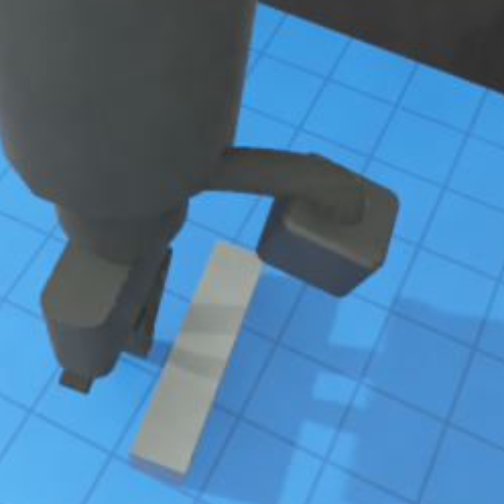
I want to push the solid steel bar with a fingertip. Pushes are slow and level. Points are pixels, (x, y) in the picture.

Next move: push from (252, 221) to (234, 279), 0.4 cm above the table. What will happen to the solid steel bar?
It slides along with almost no turn.
